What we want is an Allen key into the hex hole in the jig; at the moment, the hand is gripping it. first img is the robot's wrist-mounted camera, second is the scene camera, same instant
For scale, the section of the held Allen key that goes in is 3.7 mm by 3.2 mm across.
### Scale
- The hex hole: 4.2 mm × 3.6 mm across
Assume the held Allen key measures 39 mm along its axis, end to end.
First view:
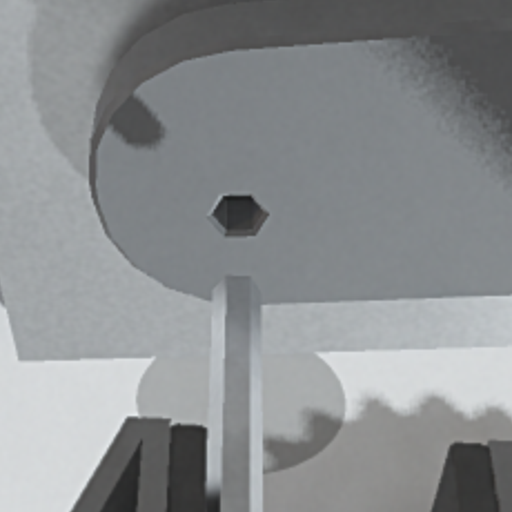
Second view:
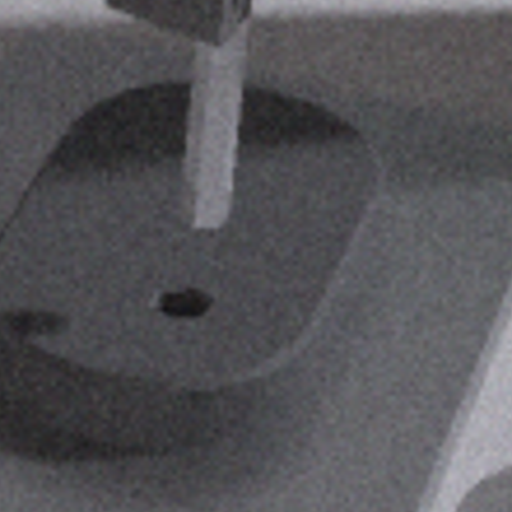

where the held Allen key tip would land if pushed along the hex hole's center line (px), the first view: (238, 226)
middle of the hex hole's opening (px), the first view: (237, 215)
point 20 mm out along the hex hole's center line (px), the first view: (234, 396)
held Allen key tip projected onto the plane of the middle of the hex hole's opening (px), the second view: (195, 305)
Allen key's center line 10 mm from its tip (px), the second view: (215, 103)
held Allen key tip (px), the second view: (203, 219)
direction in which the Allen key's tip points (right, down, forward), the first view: [0.12, -0.63, 0.77]
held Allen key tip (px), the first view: (237, 289)
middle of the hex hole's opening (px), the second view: (181, 301)
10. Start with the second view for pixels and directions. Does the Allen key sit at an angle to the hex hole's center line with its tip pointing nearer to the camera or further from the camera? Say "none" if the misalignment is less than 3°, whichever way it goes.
none
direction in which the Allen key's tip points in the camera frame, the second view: [-0.02, 0.83, 0.55]
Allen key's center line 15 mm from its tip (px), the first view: (234, 436)
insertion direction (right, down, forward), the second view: [-0.02, 0.83, 0.55]
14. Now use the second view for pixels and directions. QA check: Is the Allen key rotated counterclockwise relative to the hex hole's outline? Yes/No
No
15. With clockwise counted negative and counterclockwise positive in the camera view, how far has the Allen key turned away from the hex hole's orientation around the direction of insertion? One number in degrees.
-8°
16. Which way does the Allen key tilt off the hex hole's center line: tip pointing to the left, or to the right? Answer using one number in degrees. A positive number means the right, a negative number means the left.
0
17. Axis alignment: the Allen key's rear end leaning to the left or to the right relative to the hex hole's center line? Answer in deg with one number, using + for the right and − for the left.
0
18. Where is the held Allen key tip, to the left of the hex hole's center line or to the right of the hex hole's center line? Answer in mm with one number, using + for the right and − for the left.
1.1
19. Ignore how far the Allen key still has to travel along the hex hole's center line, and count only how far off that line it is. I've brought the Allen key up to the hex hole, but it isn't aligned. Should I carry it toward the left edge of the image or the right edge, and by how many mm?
The left edge, 1.1 mm
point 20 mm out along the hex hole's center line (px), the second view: (203, 73)
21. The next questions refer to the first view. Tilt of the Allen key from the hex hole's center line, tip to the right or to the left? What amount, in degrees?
0°
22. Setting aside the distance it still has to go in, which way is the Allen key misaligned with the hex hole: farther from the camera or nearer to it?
Farther
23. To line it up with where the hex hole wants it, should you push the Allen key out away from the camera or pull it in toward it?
Pull in
